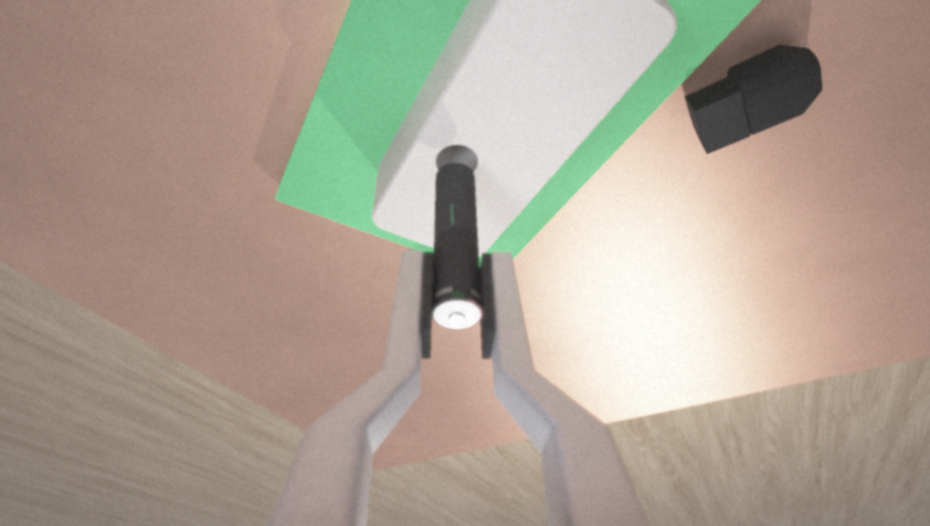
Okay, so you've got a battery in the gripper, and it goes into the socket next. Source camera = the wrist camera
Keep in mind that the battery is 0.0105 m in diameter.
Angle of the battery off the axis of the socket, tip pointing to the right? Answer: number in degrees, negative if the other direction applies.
0
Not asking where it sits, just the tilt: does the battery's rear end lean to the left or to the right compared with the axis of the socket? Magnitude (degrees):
0°
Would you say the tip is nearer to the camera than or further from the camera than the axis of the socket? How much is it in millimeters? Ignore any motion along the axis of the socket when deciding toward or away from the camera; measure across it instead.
0 mm
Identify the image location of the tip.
[455, 177]
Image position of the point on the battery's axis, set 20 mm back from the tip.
[455, 232]
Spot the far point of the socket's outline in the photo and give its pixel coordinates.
[457, 178]
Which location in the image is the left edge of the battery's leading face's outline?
[435, 177]
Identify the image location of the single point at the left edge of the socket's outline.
[435, 162]
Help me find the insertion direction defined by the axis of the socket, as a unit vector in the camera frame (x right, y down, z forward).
[-0.02, -0.75, 0.66]
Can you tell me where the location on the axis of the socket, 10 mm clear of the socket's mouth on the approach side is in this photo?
[457, 186]
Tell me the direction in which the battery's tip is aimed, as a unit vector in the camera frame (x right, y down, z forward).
[-0.02, -0.75, 0.66]
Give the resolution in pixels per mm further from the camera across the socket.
3.0
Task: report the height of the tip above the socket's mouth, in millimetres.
6
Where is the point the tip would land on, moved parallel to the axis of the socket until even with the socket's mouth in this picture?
[455, 162]
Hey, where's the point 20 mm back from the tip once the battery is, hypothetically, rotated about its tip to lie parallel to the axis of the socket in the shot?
[455, 232]
